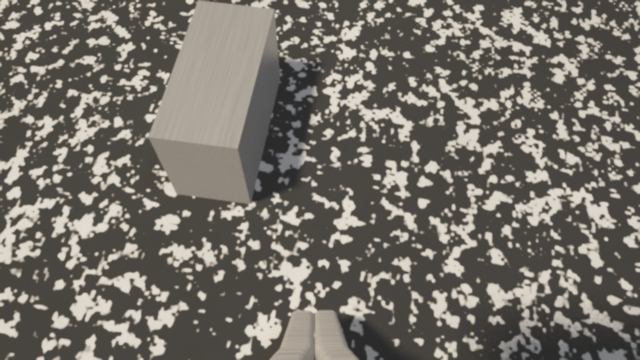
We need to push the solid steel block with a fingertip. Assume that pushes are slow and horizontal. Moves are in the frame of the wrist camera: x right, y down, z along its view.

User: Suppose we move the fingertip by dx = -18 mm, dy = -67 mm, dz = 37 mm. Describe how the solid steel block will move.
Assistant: It slides along with almost no turn.

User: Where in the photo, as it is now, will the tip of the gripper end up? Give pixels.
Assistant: (263, 120)

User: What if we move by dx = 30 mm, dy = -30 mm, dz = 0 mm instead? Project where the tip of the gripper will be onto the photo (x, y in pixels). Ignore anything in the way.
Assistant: (419, 235)
